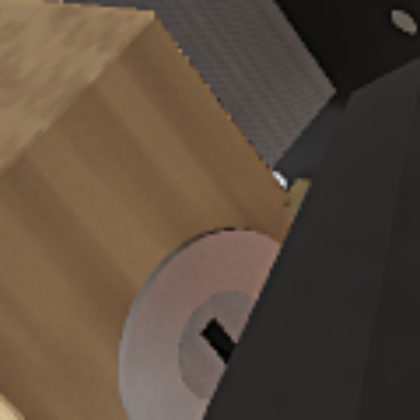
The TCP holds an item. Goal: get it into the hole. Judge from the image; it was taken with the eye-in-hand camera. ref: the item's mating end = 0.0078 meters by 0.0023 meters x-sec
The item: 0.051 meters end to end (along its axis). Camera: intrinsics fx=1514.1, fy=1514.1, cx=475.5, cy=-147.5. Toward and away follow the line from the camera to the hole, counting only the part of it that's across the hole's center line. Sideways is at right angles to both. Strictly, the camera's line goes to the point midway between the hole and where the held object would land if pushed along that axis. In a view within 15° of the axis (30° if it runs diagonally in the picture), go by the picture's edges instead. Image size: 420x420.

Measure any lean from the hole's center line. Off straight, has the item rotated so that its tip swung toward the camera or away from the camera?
Away from the camera
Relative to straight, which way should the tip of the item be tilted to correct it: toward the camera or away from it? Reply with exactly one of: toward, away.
toward
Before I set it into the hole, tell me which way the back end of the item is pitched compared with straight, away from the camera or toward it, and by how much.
Toward the camera by 15°
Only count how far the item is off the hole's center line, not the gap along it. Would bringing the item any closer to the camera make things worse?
No
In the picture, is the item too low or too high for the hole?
It's too high in the picture.
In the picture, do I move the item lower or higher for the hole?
Move it lower in the picture.
